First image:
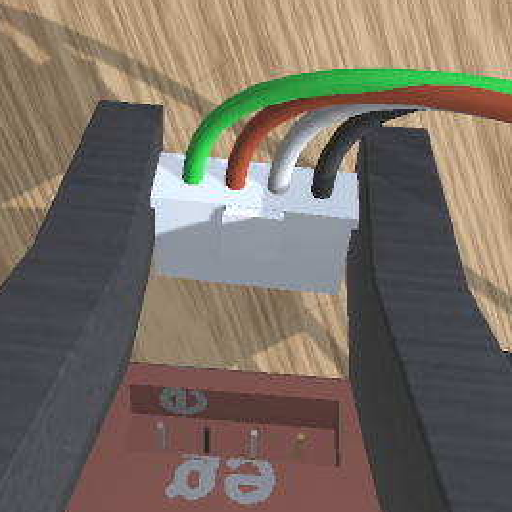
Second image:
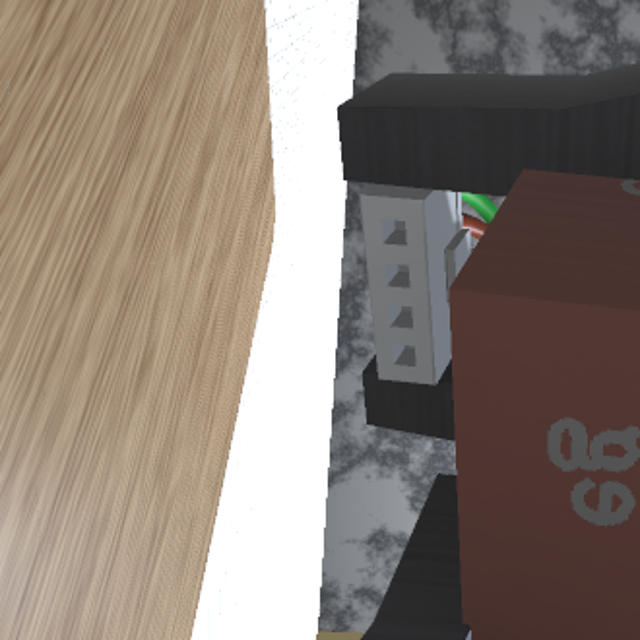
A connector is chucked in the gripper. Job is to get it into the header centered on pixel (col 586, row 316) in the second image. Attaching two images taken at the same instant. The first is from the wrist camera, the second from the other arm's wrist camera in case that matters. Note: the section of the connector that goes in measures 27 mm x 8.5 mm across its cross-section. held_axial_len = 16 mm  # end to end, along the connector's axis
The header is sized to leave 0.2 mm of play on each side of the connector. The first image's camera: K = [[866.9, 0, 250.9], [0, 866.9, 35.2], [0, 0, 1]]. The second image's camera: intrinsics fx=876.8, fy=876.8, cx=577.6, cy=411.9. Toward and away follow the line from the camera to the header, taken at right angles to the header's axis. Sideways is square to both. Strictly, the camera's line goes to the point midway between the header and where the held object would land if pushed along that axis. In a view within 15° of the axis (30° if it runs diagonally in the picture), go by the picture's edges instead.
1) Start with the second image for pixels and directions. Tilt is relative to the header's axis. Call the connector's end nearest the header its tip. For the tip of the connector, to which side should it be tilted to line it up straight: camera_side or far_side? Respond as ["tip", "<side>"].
["tip", "far_side"]

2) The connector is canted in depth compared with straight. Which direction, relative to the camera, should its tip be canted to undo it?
Away from the camera

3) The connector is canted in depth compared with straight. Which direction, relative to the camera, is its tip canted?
Toward the camera

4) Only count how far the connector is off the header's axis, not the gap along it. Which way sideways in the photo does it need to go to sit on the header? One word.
right
